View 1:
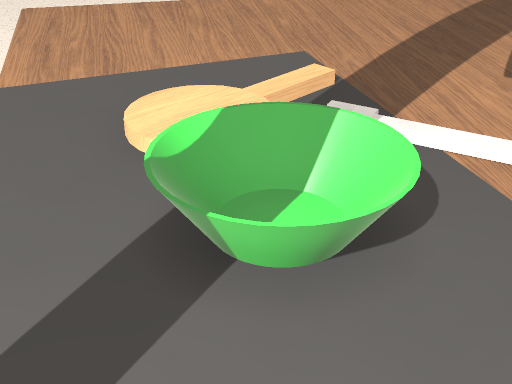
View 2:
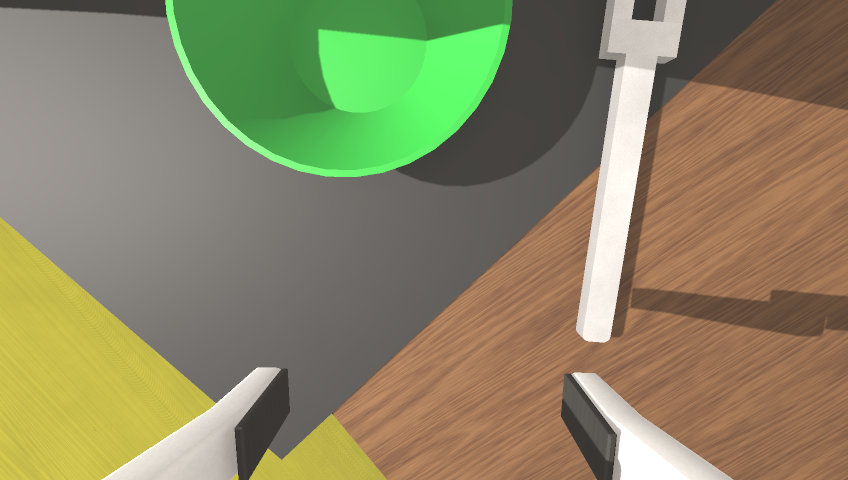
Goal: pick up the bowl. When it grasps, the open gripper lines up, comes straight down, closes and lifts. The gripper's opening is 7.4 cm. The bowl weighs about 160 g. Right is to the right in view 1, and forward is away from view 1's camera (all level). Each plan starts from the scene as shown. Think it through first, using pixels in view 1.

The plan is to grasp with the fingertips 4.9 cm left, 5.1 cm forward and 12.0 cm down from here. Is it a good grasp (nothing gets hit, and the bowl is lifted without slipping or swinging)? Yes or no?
Open fingertips: (412, 196) and (438, 148)
Their height above the table: 2.2 cm
Way in: a finger hits the bowl at (417, 156).
Answer: No

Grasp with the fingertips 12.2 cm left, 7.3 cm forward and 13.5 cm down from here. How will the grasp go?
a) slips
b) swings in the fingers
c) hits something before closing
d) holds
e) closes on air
Open fingertips: (291, 200) and (328, 154)
Their height above the table: 0.7 cm
Way in: clear.
The fingers overlap it by 4.4 cm from their tips.
Width at the pads: 2.9 cm
Once gripped, the pads press on it about 25° from head-on.
Weight: about 160 g
Center of mass: (280, 196), 6.3 cm horizontally from the middle of where it's gripped
That's more twist than the pads can resist.
Answer: b
